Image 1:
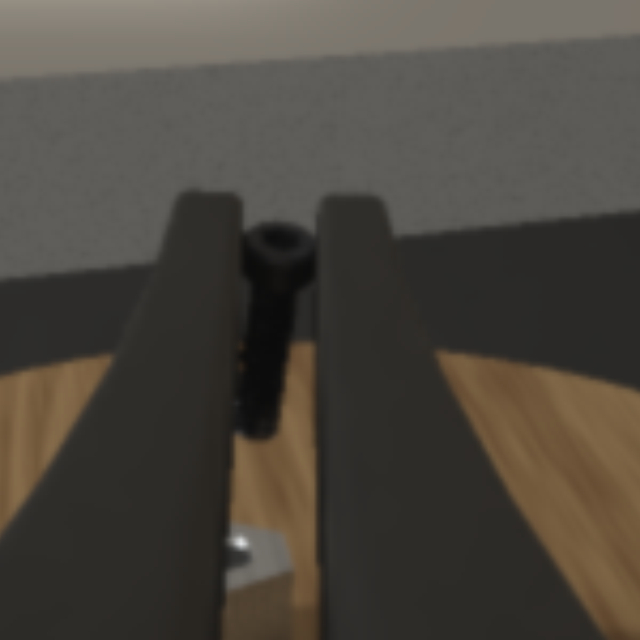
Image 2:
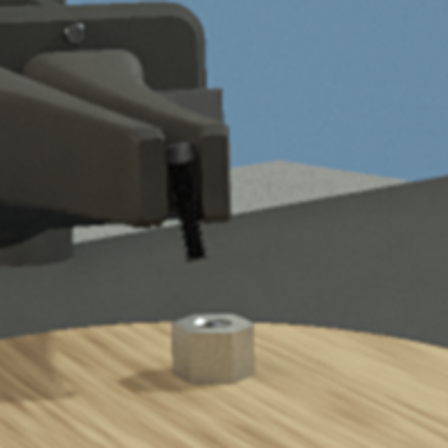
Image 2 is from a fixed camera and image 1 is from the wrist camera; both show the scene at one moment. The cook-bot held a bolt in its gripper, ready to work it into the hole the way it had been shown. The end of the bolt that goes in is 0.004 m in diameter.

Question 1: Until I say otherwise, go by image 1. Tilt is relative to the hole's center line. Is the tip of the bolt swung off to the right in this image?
No.
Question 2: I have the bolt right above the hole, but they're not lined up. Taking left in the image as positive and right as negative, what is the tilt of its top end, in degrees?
-5.3°
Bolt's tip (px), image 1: (255, 428)
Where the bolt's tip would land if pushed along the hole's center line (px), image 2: (197, 326)
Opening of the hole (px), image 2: (212, 323)
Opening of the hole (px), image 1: (219, 553)
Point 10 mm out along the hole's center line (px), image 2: (212, 261)
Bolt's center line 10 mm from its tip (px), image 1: (269, 328)
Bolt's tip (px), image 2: (197, 260)
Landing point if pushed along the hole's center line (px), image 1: (253, 549)
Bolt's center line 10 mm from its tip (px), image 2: (185, 198)
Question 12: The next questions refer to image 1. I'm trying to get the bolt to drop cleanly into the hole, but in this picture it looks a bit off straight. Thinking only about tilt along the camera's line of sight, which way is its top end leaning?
Toward the camera
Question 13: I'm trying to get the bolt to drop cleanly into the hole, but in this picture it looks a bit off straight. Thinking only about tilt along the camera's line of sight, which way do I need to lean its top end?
Away from the camera
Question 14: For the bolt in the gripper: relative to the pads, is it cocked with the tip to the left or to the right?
Left
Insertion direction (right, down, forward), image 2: [0.02, 0.99, 0.16]
